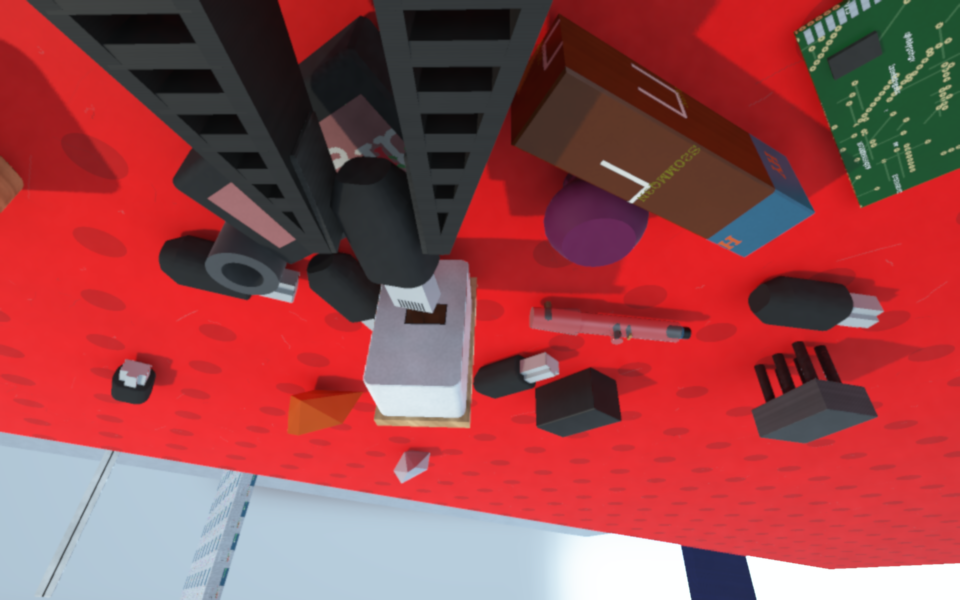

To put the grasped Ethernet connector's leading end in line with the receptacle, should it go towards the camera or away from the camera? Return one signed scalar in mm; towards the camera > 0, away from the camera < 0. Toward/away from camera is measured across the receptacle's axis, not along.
-3
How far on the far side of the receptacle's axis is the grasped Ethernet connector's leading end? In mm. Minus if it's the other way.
-3
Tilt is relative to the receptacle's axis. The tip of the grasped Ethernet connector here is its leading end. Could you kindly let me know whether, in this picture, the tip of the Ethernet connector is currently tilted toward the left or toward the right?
The tip is tilted toward the right.
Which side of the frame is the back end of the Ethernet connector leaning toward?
Left
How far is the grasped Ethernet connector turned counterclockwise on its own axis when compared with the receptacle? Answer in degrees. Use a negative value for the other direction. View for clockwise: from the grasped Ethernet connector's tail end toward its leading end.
-15
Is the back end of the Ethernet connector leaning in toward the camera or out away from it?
away
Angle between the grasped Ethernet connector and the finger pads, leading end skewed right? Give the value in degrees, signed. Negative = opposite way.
7
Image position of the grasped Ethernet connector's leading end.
x=418, y=300
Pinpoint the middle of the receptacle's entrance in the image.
x=426, y=313
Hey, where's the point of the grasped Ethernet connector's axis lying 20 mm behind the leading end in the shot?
x=397, y=252
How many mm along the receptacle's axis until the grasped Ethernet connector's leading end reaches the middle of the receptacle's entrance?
12 mm
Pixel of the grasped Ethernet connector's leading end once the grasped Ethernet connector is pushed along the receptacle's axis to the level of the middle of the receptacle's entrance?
x=423, y=323
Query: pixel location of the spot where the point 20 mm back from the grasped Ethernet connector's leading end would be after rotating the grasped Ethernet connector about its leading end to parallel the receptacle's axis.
x=406, y=254
